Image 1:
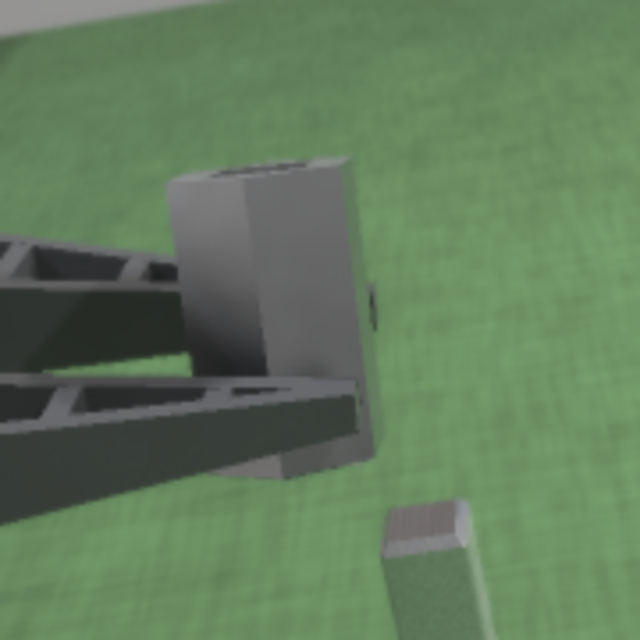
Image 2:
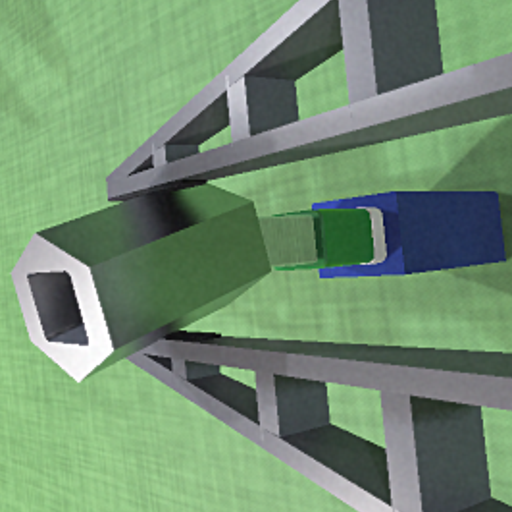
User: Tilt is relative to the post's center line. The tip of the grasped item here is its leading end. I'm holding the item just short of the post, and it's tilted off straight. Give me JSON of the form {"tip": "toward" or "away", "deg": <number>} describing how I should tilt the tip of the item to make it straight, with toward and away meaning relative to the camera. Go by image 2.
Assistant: {"tip": "away", "deg": 2}

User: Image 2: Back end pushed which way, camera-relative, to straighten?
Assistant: Toward the camera.

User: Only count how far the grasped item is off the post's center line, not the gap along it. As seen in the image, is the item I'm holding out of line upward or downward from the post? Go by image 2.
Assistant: upward

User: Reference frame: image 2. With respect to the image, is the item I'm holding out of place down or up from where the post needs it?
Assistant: up

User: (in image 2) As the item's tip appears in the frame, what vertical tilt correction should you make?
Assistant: Tip tilted down

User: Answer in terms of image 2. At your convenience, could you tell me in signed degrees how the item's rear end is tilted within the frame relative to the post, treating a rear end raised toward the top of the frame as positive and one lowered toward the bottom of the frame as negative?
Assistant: -14°

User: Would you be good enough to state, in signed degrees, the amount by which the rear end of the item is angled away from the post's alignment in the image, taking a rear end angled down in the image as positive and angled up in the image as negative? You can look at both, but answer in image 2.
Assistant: +14°

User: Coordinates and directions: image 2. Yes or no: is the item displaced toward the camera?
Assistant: Yes
